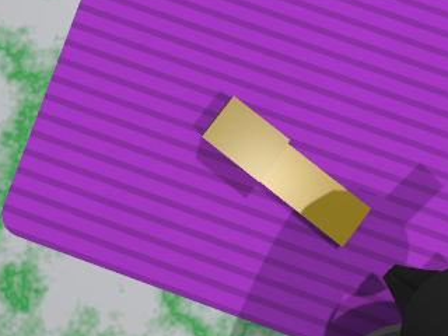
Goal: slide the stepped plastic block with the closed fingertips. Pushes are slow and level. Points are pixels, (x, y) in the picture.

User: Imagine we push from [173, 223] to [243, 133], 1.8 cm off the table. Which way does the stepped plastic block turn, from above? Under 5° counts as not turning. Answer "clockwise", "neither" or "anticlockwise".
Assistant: clockwise
